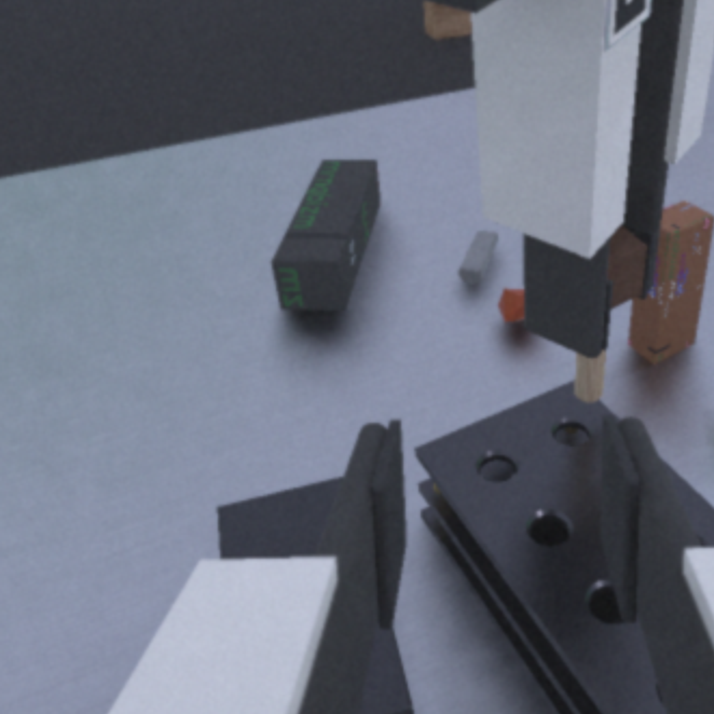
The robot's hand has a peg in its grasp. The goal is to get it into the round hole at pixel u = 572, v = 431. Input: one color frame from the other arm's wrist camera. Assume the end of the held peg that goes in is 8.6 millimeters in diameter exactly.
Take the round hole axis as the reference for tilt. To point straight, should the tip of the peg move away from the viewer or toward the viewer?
toward
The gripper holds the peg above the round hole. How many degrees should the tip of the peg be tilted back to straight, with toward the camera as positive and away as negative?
+8°
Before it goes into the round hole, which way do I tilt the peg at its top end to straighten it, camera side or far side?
Far side
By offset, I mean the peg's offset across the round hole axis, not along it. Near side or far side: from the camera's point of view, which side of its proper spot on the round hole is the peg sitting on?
Far side
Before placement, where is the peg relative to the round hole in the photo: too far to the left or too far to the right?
It's too far to the right.
